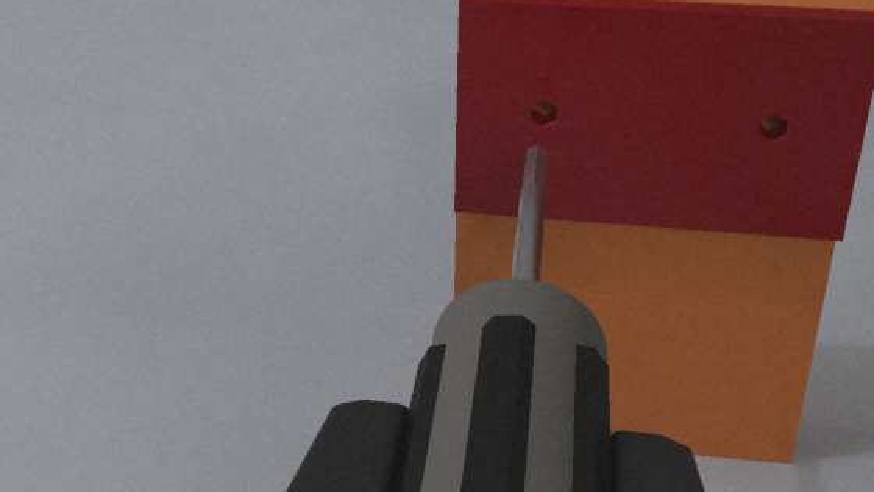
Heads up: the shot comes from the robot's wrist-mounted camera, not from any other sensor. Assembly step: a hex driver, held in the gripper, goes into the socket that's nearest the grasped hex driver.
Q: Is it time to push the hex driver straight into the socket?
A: Yes. It's lined up and straight, so push it straight in.
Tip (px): [537, 154]
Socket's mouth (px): [543, 114]
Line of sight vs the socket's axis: 27°
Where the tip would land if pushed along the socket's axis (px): [540, 116]
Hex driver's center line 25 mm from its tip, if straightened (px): [526, 264]
